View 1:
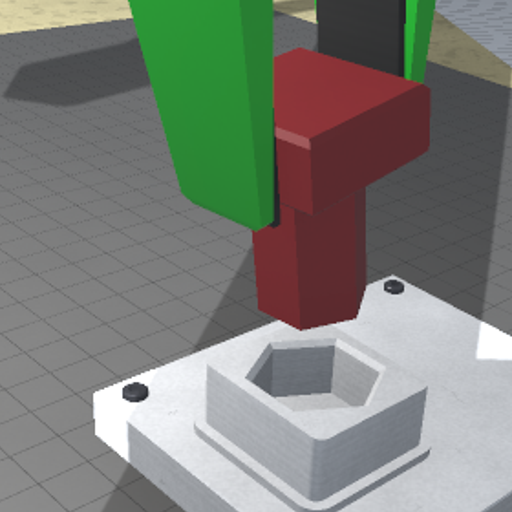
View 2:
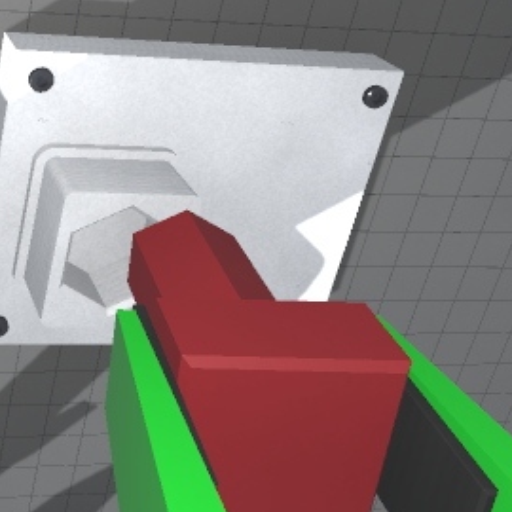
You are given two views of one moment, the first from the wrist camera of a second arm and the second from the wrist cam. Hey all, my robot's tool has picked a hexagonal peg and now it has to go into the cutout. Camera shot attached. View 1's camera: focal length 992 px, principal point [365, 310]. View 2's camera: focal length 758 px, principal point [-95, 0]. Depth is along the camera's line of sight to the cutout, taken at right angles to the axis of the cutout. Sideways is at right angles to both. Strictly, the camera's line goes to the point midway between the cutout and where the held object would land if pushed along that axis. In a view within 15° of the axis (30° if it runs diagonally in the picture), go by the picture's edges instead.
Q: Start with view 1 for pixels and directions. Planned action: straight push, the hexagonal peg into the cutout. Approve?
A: Not yet. Swing the hexagonal peg's back end 5 degrees right and 5 degrees away from the camera, pivoting on its tip. Twist it 5 degrees clockwise, as seen from its back end. Shift the hexagonal peg 0.2 cm right and 1.0 cm towards the camera. Then push it straight in.
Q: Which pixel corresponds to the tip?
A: [313, 298]
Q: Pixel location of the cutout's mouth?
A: [317, 372]
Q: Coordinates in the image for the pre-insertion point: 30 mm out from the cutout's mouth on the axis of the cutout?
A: [329, 212]
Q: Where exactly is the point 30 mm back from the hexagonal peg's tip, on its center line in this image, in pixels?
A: [306, 141]
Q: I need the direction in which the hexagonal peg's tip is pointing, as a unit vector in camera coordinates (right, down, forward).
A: [0.01, 0.82, 0.57]
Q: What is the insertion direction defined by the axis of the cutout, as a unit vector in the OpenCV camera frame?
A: [-0.09, 0.87, 0.49]
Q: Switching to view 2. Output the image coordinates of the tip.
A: [179, 259]
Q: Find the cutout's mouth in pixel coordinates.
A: [120, 262]
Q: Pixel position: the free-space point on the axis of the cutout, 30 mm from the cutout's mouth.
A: [196, 390]
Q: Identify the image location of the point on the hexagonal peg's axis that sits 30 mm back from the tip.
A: [251, 397]
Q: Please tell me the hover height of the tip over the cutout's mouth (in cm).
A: 0.9 cm
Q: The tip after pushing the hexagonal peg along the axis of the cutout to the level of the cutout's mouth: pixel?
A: [157, 227]
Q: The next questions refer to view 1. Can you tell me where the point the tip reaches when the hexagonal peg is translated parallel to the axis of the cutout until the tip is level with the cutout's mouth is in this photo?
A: [310, 343]
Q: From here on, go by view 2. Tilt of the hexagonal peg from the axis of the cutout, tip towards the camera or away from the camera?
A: away
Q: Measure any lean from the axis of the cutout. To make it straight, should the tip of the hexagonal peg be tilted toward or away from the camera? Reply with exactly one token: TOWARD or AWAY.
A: TOWARD
